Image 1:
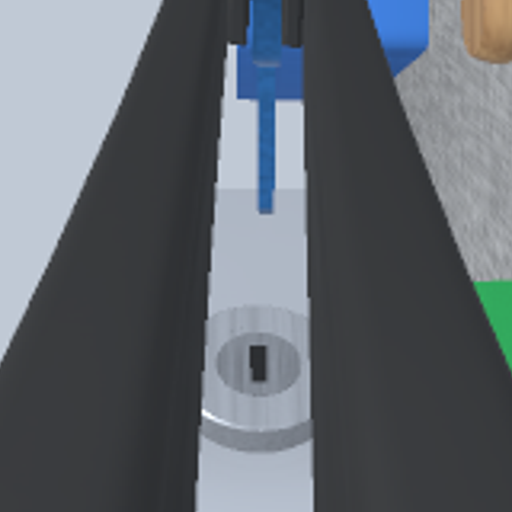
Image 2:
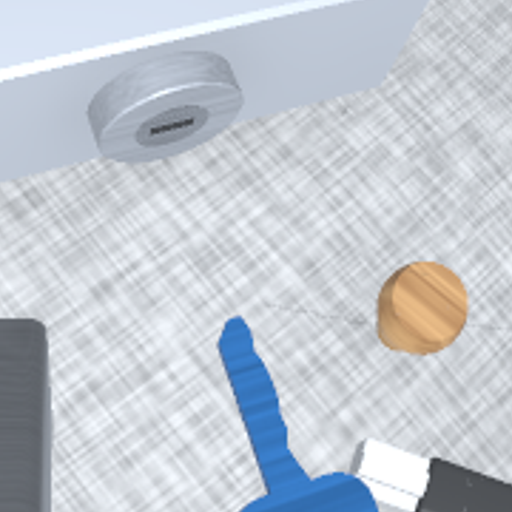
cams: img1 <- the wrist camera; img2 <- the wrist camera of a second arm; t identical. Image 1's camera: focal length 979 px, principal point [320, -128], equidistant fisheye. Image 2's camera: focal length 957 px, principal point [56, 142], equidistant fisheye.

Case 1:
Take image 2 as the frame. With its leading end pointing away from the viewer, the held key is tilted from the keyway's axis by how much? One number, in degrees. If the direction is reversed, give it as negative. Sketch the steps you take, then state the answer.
If it were straight, the held key would be seen about 78° from end-on
It's seen about 77° from end-on
Its back end leans 78 - 77 = 1° toward the viewer, so its leading end points away from the viewer
Answer: 1
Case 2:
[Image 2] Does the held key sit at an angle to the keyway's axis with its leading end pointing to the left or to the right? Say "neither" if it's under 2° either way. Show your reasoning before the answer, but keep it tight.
Leading end at [232, 319]
30 mm back along its center line: [297, 503]
If it were straight, that would be at [295, 503]
The difference has a component of 1.2 px to the right
At about 6.8 px/mm, that's 1.2 / 6.8 = 0.2 mm
Its back end leans asin(0.2 / 30) = 0° that way
Answer: neither
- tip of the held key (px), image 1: [266, 208]
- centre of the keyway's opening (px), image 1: [258, 363]
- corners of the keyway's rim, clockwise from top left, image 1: [249, 345], [266, 345], [267, 382], [250, 382]
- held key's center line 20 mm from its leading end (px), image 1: [267, 83]
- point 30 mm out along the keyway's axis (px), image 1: [261, 224]
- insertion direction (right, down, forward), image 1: [-0.05, 0.92, 0.38]
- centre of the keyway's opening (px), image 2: [172, 126]
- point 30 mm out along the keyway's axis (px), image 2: [232, 292]
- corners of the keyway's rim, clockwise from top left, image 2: [150, 128], [194, 117], [192, 124], [149, 135]
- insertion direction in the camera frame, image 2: [-0.27, -0.86, 0.43]
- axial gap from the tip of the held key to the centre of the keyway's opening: 34.1 mm
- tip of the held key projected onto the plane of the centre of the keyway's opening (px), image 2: [164, 129]
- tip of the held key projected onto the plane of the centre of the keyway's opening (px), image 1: [262, 369]
